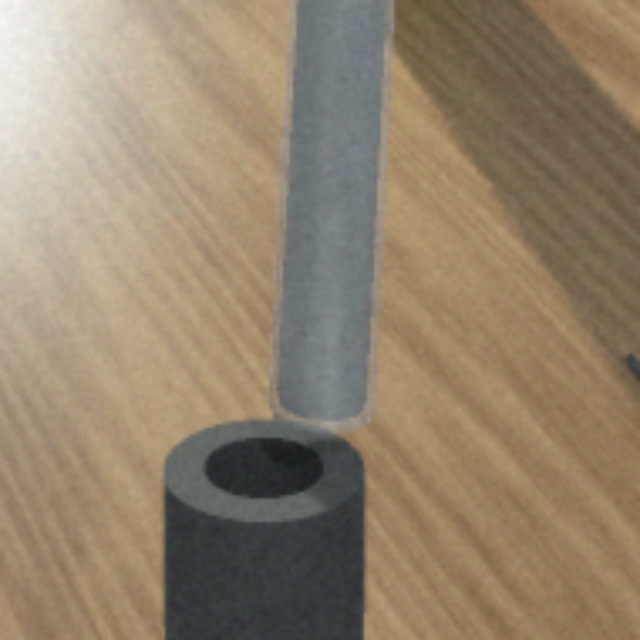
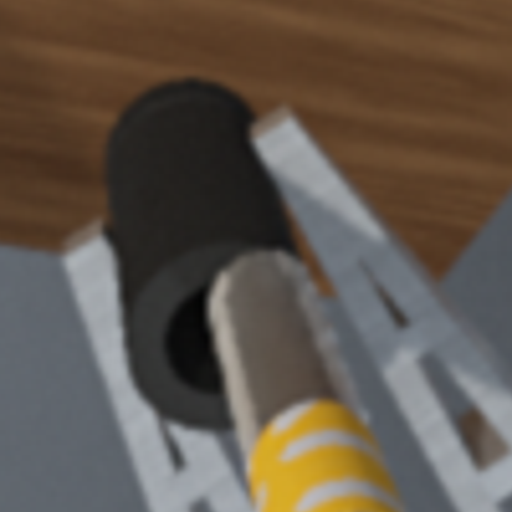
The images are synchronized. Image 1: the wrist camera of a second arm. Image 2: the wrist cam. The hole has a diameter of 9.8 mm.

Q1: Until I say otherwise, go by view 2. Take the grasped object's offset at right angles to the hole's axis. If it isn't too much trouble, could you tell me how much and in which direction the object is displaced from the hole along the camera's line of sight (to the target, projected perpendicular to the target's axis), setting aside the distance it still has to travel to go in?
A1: 3.6 mm toward the camera
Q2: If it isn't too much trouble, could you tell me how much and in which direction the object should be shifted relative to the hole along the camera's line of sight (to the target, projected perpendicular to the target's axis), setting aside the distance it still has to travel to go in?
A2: 3.6 mm away from the camera
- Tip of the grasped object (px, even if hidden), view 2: (262, 301)
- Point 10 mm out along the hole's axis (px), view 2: (234, 399)
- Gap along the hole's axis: 3.0 mm
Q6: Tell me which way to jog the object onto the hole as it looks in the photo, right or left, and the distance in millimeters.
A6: Left, 3.9 millimeters
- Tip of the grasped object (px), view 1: (321, 416)
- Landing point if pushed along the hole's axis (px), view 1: (320, 451)
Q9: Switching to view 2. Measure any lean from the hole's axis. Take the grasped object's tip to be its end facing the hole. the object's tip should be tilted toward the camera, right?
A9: yes
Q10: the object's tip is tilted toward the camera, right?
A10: no
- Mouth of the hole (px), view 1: (263, 466)
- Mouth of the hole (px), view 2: (222, 337)
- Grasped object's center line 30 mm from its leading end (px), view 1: (339, 52)
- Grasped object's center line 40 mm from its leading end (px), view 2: (326, 504)
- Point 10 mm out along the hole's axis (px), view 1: (263, 347)
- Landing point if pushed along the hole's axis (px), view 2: (257, 284)
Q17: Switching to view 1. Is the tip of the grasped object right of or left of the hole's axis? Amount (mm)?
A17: Right, 4.7 mm
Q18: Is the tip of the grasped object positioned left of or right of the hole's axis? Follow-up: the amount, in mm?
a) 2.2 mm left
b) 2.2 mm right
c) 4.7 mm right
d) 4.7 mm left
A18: c
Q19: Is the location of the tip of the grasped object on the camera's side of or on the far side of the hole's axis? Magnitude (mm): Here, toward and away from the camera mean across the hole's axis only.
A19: Far side, 2.5 mm
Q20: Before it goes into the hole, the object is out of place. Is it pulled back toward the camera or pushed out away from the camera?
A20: Pushed out
